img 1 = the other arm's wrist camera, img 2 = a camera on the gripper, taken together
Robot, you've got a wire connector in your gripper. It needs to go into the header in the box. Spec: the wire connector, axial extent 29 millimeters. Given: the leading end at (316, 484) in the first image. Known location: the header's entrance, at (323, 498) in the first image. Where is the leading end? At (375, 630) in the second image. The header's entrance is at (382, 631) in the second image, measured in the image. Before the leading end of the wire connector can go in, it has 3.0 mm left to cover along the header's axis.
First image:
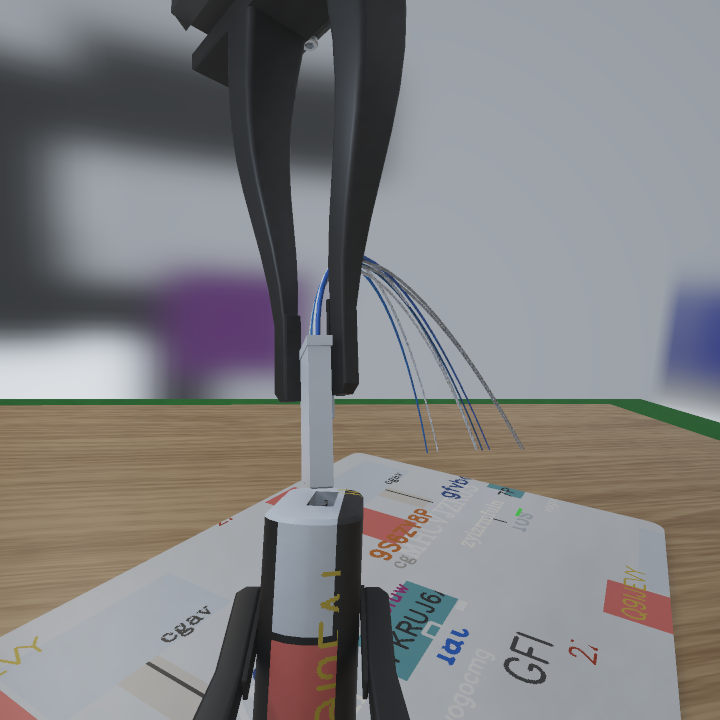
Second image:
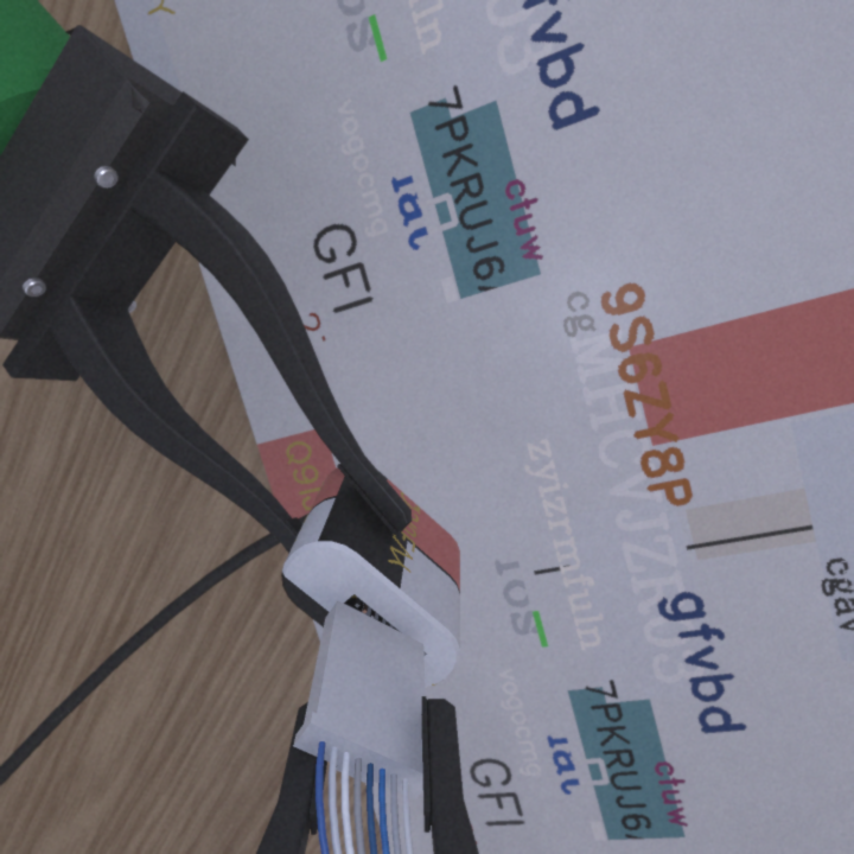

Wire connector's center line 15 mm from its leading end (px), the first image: (315, 411)
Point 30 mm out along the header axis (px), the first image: (330, 357)
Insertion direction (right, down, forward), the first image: [-0.04, 0.99, -0.12]
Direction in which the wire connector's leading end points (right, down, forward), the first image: [0.03, 0.99, -0.16]
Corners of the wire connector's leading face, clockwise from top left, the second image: (337, 599), (423, 642), (411, 659), (325, 616)
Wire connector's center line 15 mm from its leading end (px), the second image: (370, 688)
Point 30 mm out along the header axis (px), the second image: (358, 765)
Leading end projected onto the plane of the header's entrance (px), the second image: (377, 619)
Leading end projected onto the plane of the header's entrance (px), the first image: (315, 499)
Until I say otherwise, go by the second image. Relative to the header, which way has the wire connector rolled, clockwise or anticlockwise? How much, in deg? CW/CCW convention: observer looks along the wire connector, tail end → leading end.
12 degrees anticlockwise
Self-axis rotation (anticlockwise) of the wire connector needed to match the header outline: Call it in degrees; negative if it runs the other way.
-12
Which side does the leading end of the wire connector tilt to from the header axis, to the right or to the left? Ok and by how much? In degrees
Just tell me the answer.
4 degrees left
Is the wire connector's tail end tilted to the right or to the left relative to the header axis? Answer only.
Right
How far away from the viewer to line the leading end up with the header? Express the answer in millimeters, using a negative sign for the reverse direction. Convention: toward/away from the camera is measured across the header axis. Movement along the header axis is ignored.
2.7
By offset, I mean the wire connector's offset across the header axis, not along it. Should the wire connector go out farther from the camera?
Yes
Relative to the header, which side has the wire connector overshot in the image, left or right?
Left
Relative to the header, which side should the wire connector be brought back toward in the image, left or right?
Right
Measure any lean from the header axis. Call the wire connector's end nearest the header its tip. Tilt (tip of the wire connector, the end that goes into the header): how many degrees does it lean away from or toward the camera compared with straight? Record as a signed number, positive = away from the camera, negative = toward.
2°
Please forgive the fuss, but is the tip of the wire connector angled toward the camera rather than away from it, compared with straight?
No
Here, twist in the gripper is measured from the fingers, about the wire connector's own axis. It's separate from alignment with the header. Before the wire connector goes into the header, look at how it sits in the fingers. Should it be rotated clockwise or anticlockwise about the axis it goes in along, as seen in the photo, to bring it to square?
It should be rotated anticlockwise.
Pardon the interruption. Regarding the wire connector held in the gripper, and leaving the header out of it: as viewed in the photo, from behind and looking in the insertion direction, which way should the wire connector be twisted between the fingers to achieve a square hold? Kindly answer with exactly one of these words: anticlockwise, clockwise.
anticlockwise
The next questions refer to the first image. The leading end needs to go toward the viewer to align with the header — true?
No
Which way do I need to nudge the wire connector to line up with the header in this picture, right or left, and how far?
Right, 1.7 mm
